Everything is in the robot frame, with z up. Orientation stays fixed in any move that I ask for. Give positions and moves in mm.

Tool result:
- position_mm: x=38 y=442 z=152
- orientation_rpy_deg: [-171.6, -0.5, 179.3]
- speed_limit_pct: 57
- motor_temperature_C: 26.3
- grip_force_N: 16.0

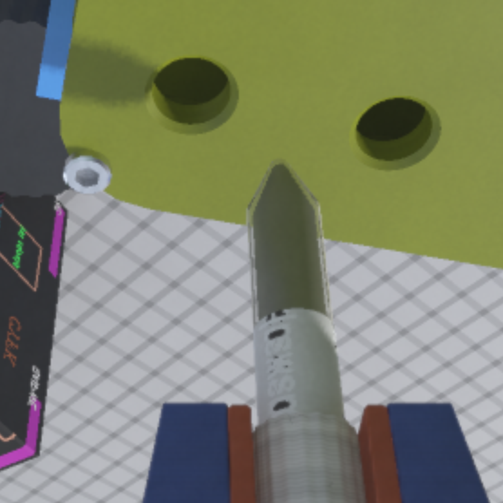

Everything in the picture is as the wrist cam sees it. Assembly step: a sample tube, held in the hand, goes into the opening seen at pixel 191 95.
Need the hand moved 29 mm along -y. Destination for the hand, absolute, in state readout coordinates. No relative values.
x=38 y=413 z=152

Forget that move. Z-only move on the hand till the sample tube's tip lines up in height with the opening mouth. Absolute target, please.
x=38 y=442 z=140
